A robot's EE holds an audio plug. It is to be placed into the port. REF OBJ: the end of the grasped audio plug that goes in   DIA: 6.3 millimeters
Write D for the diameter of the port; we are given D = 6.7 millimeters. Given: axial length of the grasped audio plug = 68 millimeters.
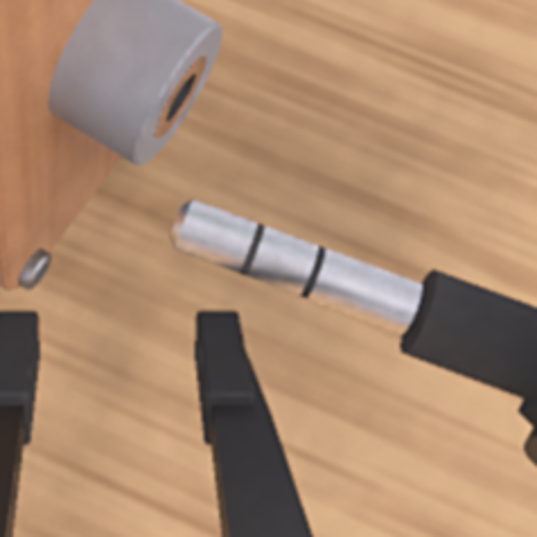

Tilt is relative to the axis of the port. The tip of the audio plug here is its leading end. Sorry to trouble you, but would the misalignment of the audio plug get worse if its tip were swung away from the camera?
No
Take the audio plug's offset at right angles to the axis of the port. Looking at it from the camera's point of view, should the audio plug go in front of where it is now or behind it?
behind
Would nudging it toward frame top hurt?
No
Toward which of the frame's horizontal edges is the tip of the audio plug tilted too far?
Toward the bottom edge
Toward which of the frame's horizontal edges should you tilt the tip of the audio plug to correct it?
Toward the top edge
